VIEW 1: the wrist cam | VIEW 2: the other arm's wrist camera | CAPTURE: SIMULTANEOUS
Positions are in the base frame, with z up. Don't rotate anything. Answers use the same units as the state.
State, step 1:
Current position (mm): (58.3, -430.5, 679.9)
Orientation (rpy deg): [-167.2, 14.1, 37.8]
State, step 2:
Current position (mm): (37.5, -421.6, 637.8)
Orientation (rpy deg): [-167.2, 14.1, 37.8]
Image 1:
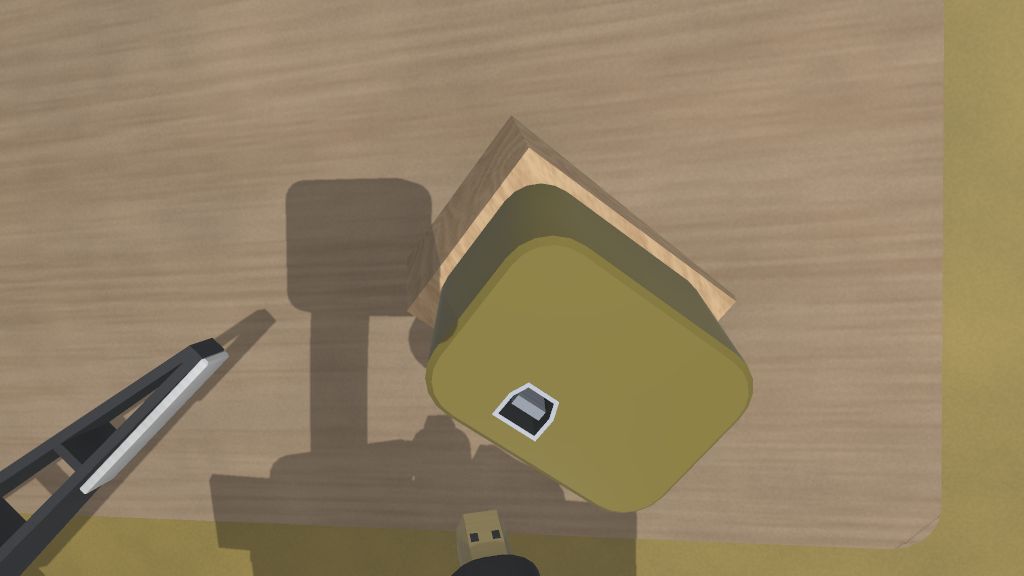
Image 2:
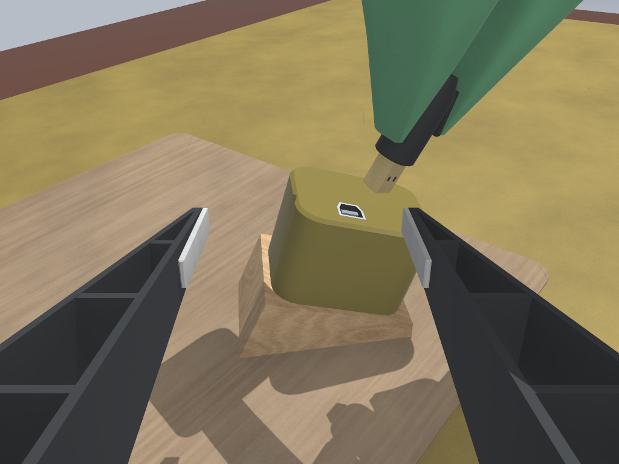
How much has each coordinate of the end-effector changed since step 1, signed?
(-20.8, 8.9, -42.1)
